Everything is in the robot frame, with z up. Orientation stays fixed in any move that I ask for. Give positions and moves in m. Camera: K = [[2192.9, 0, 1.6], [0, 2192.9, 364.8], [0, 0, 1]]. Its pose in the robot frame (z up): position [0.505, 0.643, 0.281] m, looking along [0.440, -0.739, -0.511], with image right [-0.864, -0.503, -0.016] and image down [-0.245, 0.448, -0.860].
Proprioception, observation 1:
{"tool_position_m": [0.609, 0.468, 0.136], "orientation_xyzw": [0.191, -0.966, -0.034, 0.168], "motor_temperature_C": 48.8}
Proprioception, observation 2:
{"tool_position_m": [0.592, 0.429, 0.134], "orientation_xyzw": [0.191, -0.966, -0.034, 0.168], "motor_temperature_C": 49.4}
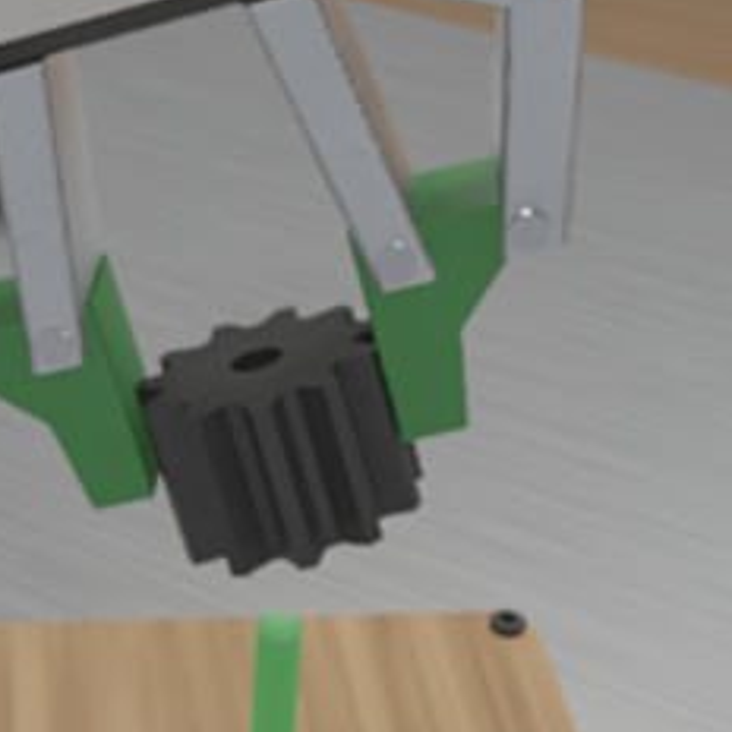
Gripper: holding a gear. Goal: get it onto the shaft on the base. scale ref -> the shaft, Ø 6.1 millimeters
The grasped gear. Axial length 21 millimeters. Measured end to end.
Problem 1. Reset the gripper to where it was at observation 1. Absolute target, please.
[0.609, 0.468, 0.136]
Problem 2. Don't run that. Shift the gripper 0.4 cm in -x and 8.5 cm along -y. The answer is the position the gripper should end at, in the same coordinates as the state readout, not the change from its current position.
[0.588, 0.344, 0.134]
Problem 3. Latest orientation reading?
[0.191, -0.966, -0.034, 0.168]
